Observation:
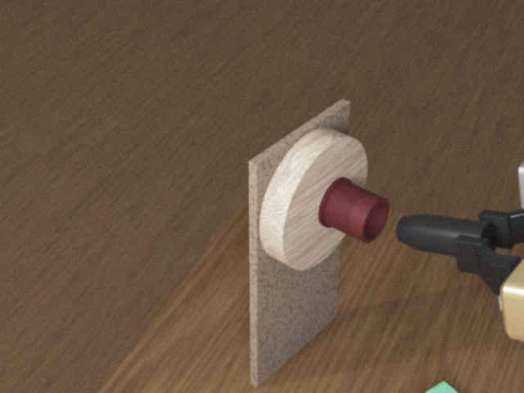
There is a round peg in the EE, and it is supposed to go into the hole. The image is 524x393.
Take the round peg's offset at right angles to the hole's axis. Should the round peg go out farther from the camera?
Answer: No
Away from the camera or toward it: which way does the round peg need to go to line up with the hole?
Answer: toward
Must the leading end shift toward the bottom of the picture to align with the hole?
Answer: Yes
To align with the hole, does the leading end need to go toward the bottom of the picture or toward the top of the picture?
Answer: Down
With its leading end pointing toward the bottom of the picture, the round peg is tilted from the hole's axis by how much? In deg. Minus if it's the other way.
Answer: +14.1
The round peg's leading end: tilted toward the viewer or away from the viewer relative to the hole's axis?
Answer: Away
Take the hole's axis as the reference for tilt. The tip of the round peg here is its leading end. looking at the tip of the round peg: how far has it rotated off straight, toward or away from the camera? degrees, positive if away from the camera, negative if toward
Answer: +9.2°
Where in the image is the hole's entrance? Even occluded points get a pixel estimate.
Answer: (375,221)
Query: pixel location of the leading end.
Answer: (402,229)
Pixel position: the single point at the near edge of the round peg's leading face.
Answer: (396,226)
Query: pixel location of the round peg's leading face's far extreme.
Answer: (409,231)
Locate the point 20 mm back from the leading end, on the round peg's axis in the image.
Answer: (426,232)
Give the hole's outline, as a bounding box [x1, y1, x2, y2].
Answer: [364, 202, 387, 239]
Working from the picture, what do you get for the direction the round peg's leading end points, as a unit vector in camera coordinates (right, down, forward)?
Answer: [-0.77, -0.11, 0.63]
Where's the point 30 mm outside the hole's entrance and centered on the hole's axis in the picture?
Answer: (410,237)
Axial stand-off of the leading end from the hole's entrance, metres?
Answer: 0.0157 m
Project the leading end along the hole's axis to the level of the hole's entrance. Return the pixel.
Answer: (385,221)
